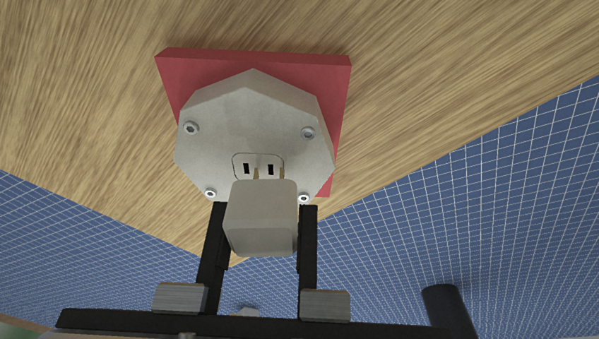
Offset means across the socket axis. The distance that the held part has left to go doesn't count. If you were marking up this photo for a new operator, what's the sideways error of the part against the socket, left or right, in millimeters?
Right, 6 mm
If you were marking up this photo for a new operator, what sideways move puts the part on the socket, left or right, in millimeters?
Left, 6 mm
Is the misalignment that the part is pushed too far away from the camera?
No
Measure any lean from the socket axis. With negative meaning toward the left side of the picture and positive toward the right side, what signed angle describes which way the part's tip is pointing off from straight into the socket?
-3.2°
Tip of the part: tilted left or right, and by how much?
Left by 3.2°
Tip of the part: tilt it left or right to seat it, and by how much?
Right by 3.2°
